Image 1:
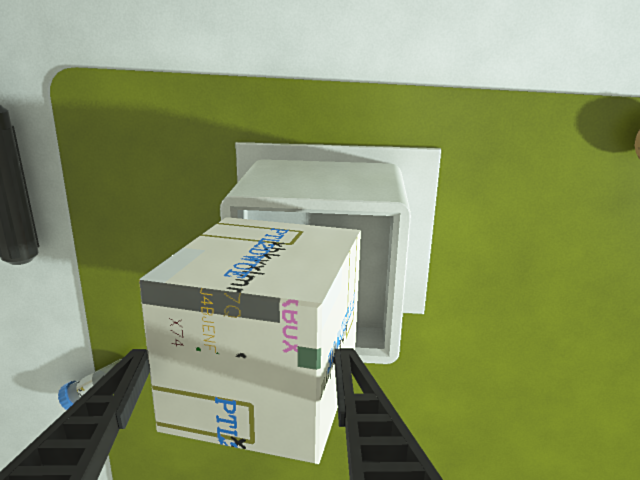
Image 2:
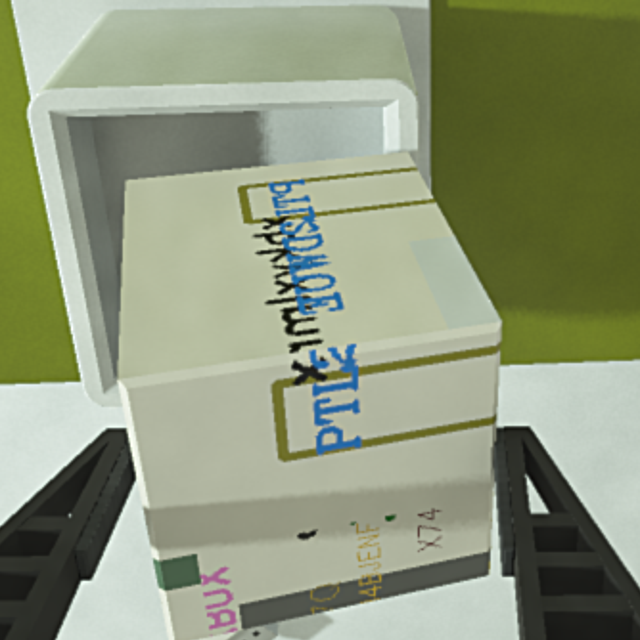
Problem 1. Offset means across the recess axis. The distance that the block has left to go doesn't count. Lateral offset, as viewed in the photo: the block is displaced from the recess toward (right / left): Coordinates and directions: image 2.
Right

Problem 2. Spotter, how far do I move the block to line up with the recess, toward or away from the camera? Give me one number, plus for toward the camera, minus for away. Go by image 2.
+1.1 mm

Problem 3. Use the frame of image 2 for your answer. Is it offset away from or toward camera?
Away

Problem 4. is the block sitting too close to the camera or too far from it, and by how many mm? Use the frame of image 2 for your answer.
too far from the camera, 1.1 mm

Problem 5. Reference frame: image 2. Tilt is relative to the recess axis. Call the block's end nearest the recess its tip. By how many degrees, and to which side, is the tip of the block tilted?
9° to the left
